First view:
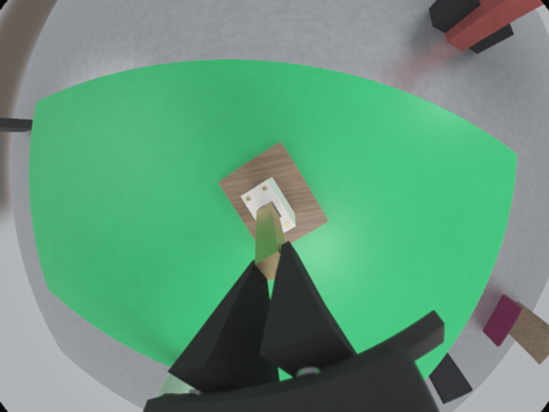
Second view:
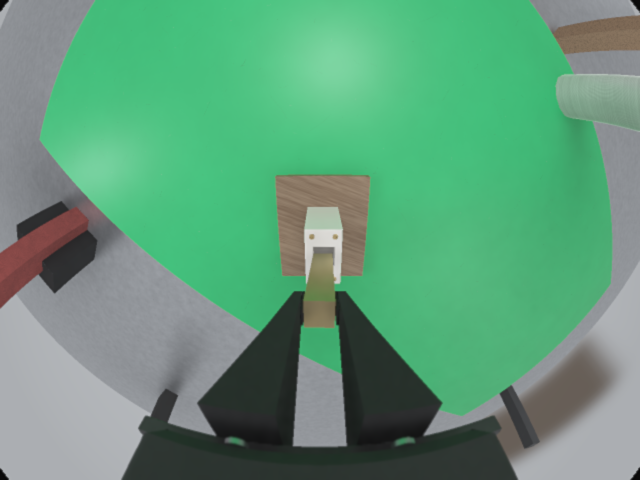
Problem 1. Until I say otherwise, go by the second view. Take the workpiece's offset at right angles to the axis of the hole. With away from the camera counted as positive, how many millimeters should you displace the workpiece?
-1.4 mm
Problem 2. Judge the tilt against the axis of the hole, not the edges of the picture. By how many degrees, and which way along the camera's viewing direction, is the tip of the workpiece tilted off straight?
13° away from the camera
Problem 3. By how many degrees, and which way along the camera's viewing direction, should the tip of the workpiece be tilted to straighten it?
13° toward the camera
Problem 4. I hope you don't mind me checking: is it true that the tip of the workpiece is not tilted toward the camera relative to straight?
Yes
